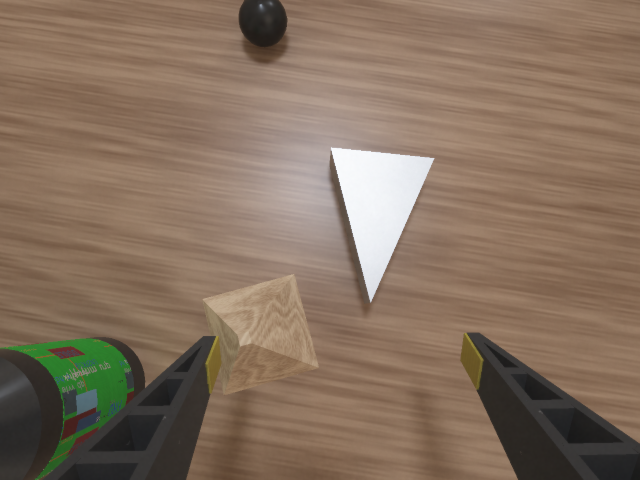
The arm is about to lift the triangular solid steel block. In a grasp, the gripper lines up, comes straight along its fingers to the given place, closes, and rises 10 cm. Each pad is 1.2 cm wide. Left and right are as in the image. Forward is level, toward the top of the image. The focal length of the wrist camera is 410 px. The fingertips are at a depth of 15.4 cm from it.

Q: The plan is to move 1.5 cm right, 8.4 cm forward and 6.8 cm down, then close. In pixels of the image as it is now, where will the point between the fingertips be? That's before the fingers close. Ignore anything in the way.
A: (358, 188)

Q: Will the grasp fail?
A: No

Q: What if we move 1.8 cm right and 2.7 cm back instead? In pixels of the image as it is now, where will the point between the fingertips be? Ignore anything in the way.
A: (390, 424)

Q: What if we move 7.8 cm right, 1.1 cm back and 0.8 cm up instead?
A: (563, 382)
